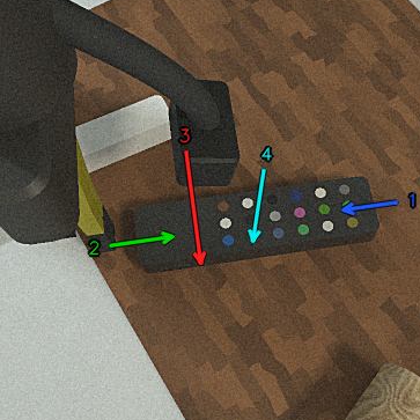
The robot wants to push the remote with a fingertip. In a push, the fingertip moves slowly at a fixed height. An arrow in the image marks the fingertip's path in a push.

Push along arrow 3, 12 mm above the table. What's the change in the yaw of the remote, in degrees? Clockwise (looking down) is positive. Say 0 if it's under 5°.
-33
